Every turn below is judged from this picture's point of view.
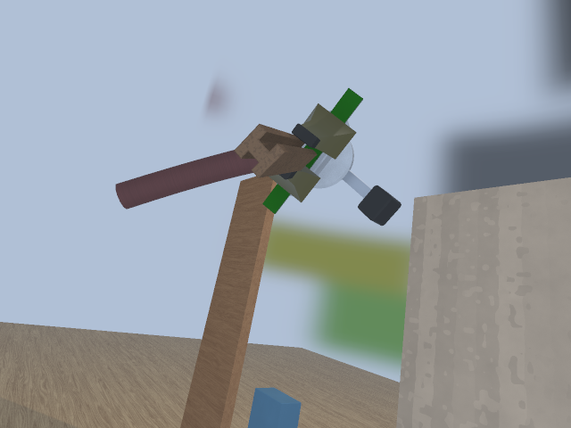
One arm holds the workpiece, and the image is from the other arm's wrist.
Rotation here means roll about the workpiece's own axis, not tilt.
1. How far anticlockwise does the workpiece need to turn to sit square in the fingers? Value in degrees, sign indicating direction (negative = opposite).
10
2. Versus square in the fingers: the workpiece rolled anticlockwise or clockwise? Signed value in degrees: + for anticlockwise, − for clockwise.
-10
